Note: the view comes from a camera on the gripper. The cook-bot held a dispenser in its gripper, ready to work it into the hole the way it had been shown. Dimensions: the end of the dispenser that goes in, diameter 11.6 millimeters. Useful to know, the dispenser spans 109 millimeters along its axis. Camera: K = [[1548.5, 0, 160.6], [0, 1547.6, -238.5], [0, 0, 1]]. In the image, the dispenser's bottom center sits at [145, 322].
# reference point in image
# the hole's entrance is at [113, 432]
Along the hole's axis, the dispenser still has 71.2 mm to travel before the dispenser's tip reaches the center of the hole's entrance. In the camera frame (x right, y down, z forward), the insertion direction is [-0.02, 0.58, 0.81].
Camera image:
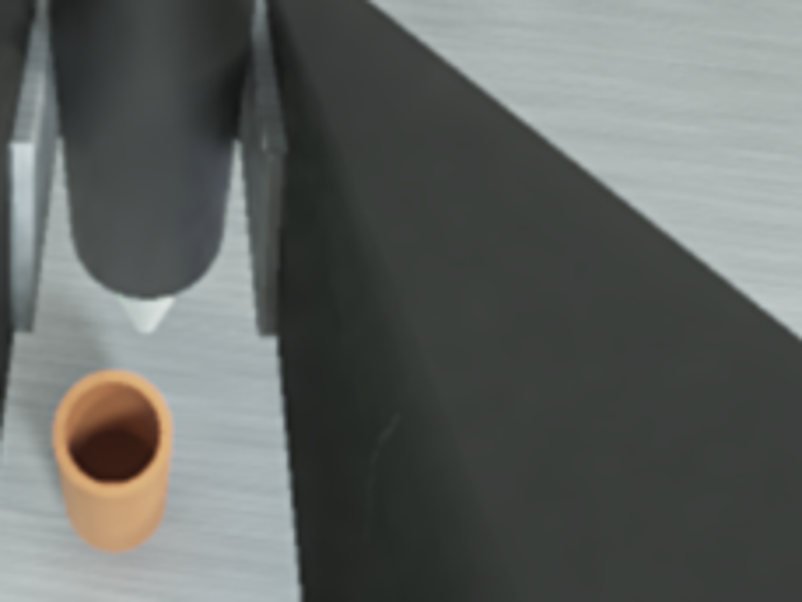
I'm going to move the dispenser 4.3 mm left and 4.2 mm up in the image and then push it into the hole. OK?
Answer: Yes. It's already straight, so go ahead.
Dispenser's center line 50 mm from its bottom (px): [148, 149]
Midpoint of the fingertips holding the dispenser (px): [150, 59]
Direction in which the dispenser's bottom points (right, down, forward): [-0.01, 0.58, 0.81]
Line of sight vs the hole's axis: 12°
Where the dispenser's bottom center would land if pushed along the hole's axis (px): [141, 462]
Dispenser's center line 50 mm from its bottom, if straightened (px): [150, 148]
